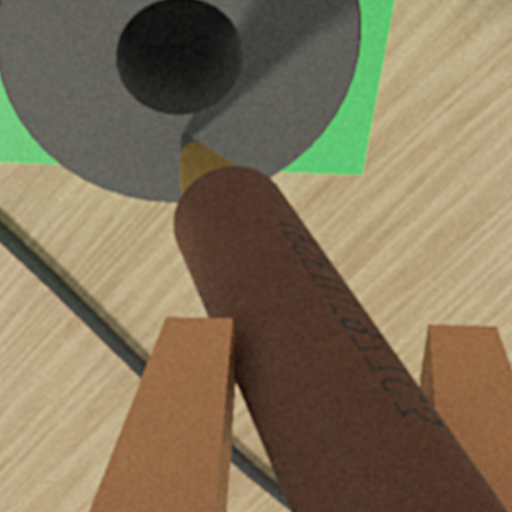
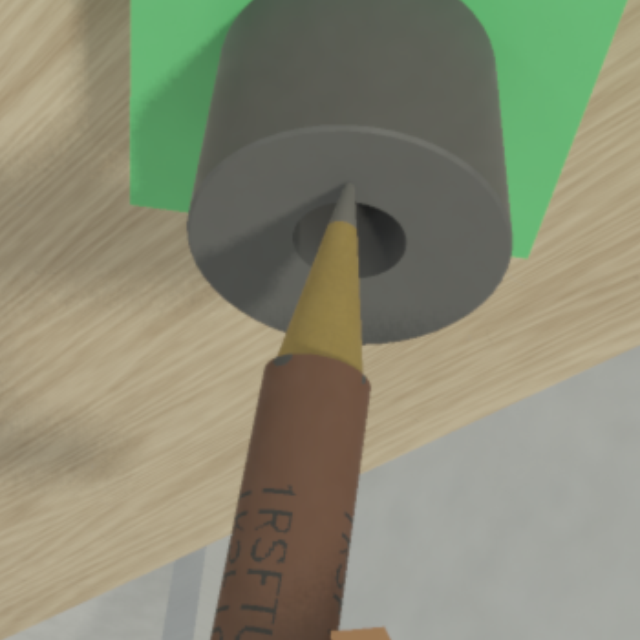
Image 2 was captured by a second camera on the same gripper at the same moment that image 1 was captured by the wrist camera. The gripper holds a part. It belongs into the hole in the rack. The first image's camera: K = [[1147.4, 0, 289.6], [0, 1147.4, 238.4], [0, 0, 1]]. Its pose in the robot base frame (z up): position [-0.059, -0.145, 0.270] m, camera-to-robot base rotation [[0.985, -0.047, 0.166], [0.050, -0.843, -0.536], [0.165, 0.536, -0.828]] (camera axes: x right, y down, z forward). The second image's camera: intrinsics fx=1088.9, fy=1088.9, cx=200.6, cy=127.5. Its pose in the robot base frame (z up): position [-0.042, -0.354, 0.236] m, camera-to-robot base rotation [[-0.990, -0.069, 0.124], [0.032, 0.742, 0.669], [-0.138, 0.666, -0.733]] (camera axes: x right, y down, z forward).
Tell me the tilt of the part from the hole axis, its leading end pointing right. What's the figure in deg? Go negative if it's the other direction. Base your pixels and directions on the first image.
-6

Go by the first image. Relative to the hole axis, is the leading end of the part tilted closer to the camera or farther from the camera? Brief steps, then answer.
Leading end at (185, 138)
50 mm back along its center line: (258, 269)
If it were straight, that would be at (221, 329)
The difference has a component of 47.7 px closer to the camera
At about 6.7 px/mm, that's 47.7 / 6.7 = 7.1 mm
Its back end leans asin(7.1 / 50) = 8° that way, so its leading end points farther from the camera
Answer: Farther

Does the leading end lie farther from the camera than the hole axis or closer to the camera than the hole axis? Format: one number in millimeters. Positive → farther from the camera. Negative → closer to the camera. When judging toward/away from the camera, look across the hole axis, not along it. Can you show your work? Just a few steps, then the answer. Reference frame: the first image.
The first image: leading end at (185, 138), hole at (180, 57)
The second image: leading end at (349, 185), hole at (349, 241)
Let g be the gap along the axis, d the offset away from the first image's camera, and s the offset to the right in the first image
s ≈ -1.7 mm
In the first image it looks 12.5 mm out along the axis: 0.41 g + 0.91 d + 0.01 s = 12.5
In the second image it looks -9.0 mm out along the axis: 0.74 g - 0.66 d + 0.1 s = -9.0
Solving: g = 0.2 mm, d = 13.6 mm
Answer: 13.6

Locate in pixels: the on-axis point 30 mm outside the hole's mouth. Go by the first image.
(199, 151)

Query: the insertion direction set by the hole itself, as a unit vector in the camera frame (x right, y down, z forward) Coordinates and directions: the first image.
[-0.17, -0.54, 0.83]

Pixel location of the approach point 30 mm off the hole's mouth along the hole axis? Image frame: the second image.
(341, 390)

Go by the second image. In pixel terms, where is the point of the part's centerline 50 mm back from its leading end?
(299, 484)

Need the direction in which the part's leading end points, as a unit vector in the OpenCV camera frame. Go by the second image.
[0.22, -0.77, 0.60]

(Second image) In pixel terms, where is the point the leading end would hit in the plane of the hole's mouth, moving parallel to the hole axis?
(349, 184)

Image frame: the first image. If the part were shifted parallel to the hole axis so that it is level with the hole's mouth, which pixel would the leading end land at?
(184, 138)
